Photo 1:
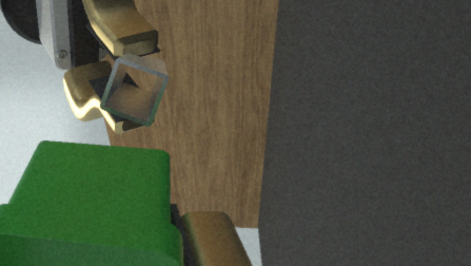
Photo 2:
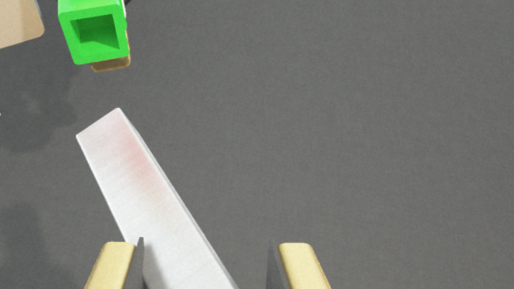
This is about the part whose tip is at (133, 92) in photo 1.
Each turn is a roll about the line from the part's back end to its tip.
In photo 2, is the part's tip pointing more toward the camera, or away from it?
away
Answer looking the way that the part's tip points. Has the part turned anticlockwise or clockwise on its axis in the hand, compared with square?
anticlockwise
